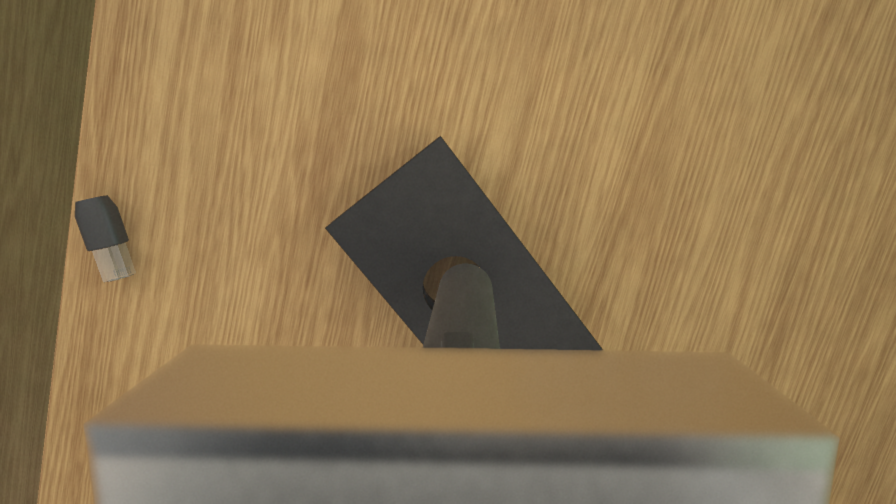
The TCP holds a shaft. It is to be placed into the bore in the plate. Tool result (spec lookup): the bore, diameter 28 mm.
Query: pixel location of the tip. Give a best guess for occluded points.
[465, 289]
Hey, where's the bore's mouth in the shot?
[455, 288]
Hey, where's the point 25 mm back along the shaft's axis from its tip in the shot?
[464, 306]
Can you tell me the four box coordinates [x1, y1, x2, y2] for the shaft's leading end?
[439, 263, 492, 315]
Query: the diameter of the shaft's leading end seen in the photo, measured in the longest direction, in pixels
53
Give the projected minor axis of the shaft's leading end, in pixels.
51
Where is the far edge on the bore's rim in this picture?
[464, 317]
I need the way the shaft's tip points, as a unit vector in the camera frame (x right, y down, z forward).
[0.05, -0.19, 0.98]
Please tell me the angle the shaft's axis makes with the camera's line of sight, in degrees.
15
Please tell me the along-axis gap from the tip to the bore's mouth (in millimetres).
7
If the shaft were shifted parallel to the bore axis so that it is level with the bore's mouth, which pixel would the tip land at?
[464, 285]
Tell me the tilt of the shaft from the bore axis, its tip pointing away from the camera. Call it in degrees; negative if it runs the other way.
2
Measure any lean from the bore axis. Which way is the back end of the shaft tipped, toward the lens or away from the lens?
Toward the lens
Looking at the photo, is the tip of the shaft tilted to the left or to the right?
To the right.
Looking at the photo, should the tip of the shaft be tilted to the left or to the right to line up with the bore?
To the left.
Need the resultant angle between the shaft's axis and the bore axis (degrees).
6
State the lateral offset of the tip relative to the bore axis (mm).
4
